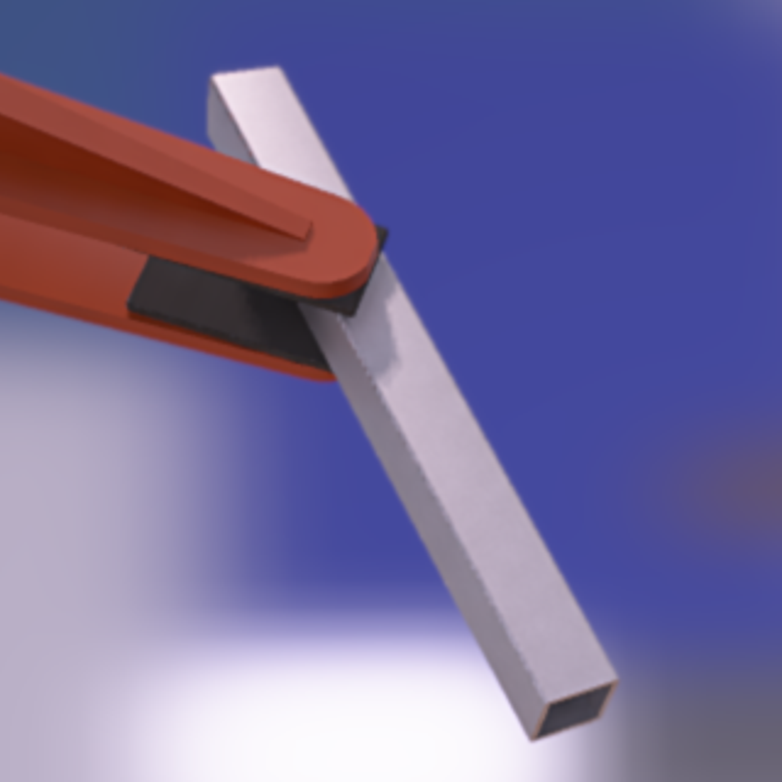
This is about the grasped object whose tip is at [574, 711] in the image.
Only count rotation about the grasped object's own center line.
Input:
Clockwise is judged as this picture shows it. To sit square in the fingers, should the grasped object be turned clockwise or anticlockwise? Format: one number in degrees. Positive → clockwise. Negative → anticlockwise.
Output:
-7

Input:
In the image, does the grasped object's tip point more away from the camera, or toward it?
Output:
toward
